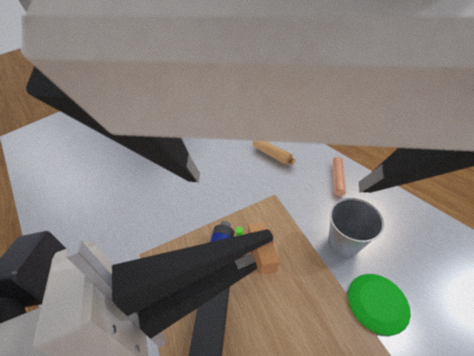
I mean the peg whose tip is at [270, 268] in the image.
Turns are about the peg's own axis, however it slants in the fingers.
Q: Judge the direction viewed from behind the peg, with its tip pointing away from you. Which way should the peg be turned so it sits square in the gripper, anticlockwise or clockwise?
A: Clockwise
